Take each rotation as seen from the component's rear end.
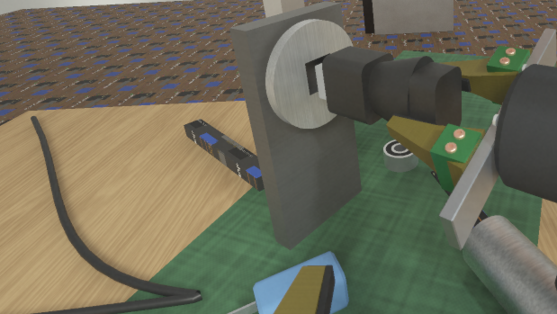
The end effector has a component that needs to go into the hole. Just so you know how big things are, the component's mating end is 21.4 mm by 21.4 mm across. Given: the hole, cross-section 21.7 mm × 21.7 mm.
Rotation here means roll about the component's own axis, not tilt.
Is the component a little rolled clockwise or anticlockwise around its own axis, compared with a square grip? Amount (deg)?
19.8° clockwise
